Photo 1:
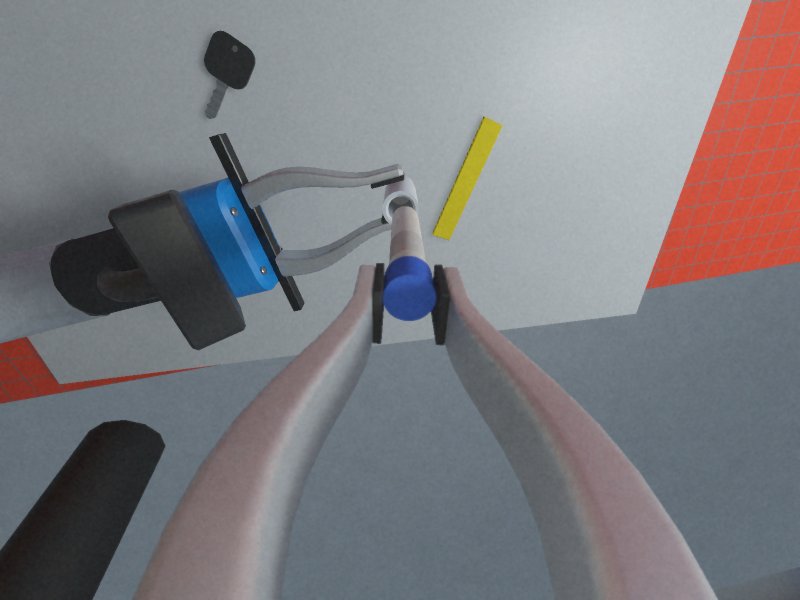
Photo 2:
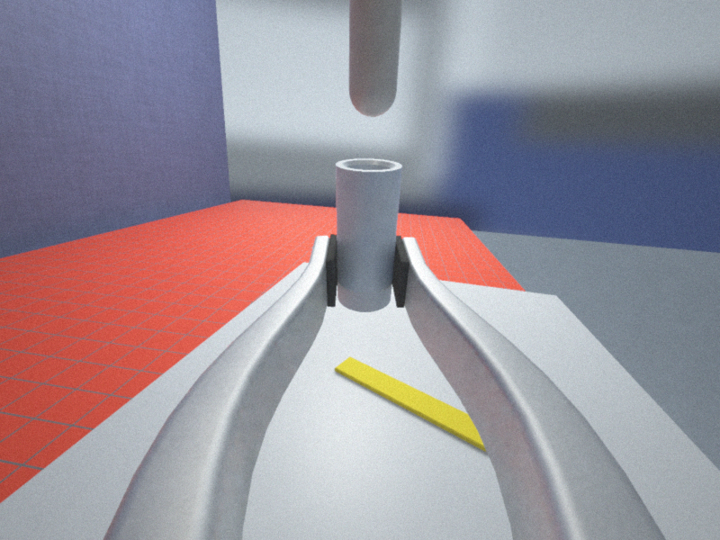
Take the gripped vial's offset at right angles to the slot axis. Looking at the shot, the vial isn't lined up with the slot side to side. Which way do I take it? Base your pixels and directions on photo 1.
Left

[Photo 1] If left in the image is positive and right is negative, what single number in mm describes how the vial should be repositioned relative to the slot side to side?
+1.9 mm
